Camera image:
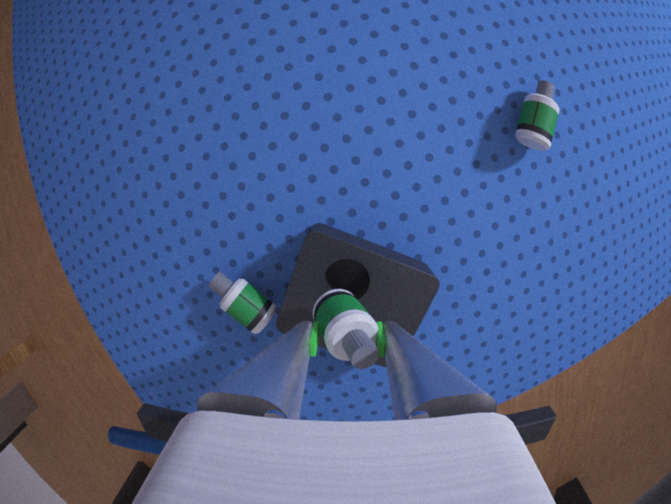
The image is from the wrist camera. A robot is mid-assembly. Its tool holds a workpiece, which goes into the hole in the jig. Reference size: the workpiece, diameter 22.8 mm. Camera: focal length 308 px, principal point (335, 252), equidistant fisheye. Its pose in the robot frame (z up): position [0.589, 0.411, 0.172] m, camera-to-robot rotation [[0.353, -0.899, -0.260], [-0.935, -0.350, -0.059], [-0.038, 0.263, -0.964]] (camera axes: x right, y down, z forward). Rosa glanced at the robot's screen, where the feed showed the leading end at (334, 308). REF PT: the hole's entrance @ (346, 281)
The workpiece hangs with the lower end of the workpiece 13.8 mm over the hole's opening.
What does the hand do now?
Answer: Swing the workpiece's back end 19° left, pivoting on its leading end. Shift the workpiece 5.4 mm right and 9.7 mm to the near side. Then guide it straight in.
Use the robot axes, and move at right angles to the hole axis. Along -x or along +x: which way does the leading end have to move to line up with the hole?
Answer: +x
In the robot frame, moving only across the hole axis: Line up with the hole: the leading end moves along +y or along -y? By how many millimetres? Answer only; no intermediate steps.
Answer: -y, 2.1 mm
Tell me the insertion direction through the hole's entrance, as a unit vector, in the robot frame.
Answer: [0.00, 0.00, -1.00]
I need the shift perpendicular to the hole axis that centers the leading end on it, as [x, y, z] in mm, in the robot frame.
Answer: [10.9, -2.1, 0.0]
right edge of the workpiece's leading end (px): (352, 307)
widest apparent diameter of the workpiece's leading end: 38 px
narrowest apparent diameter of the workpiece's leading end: 32 px
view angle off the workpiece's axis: 32°
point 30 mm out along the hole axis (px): (346, 305)
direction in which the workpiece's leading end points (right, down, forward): [-0.28, -0.28, 0.92]
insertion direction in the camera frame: [0.04, -0.26, 0.96]
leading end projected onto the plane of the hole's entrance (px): (335, 297)
